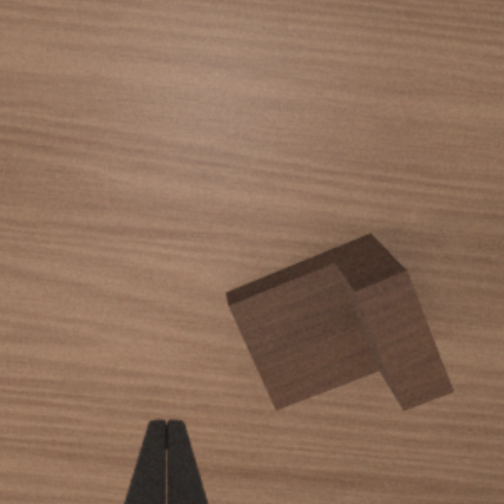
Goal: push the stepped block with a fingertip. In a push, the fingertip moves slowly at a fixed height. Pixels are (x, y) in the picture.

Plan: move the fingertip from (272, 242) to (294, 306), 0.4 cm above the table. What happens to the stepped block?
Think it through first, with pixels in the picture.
In the picture, it goes mostly down.
The center of mass is at (348, 323). Projected to the push's height, it's at (340, 311).
The push's line passes left of the center of mass.
Pushing down, left of the center of mass, turns it counterclockwise.
Answer: It slides, and turns counterclockwise by about 20° (seen from above).
